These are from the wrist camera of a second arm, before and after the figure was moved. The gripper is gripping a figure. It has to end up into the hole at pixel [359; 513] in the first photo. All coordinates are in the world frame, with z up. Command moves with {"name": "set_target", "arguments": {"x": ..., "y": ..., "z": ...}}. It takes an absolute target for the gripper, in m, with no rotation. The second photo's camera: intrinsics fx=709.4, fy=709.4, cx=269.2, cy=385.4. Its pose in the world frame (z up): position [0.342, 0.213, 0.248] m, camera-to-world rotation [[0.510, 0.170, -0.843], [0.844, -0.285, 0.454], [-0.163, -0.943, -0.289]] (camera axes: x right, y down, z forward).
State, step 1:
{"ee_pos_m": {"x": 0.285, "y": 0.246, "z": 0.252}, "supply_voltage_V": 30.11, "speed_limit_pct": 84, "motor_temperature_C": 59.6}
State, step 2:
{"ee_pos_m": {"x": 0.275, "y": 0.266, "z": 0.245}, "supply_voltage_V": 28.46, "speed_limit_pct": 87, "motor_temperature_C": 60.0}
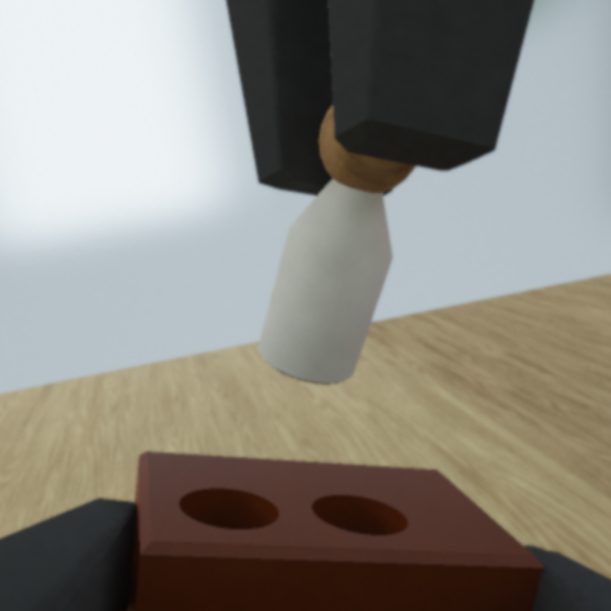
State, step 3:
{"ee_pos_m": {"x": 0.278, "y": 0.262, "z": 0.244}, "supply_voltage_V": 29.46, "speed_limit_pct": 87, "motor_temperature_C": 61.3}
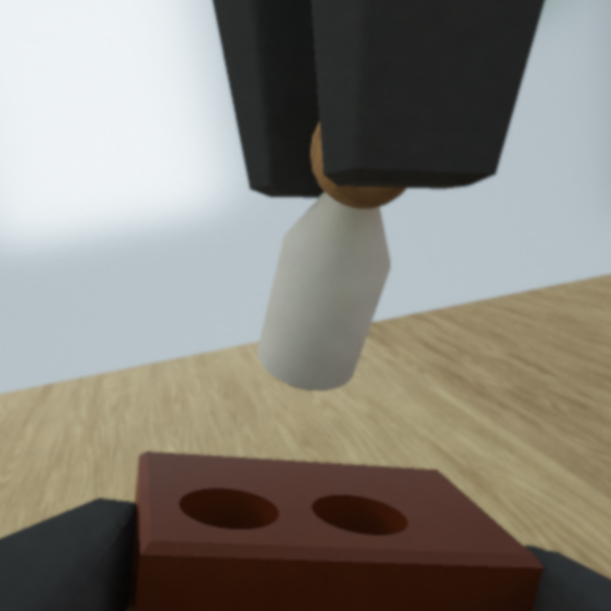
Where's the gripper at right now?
{"x": 0.278, "y": 0.262, "z": 0.244}

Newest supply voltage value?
29.46 V

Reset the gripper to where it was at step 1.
{"name": "set_target", "arguments": {"x": 0.285, "y": 0.246, "z": 0.252}}
